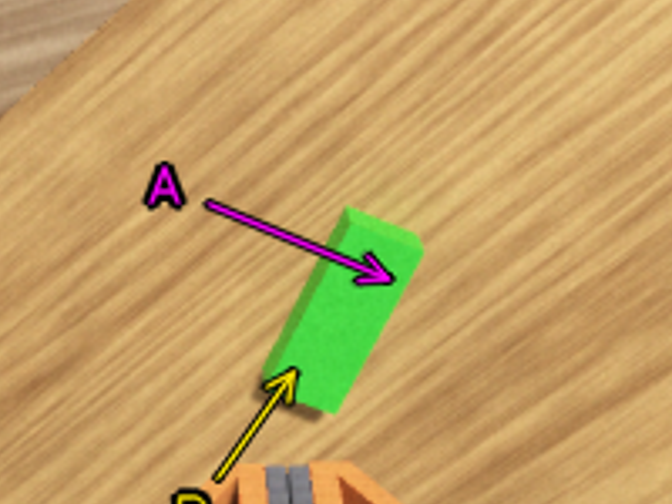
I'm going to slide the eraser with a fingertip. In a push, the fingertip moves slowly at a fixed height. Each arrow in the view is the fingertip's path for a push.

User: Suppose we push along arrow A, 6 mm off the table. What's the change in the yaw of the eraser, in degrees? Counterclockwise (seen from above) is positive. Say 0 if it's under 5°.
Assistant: -49
